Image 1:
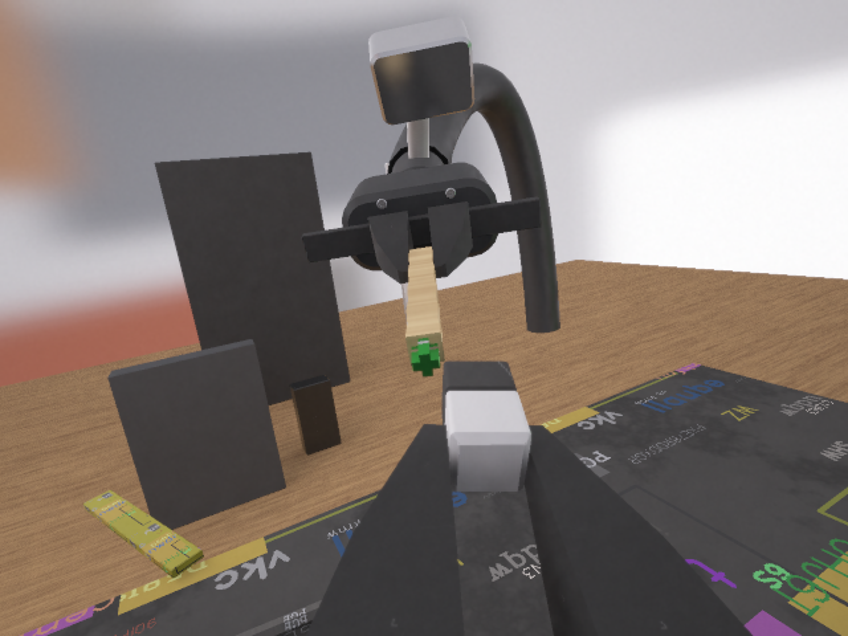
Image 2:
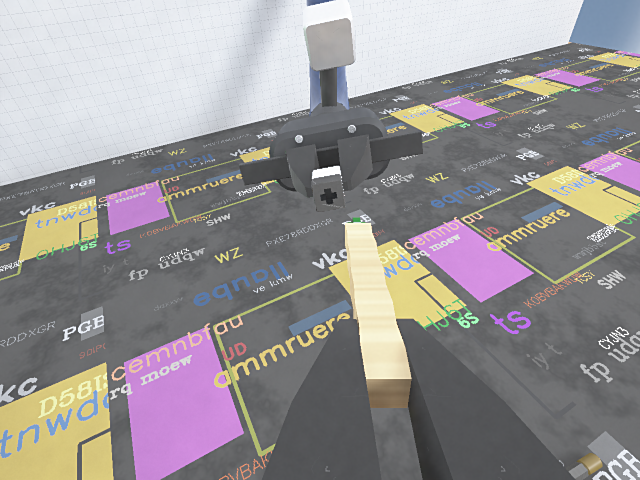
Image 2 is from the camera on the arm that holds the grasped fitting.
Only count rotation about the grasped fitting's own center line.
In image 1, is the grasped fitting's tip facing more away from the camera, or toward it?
toward

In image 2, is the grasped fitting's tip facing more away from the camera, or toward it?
away
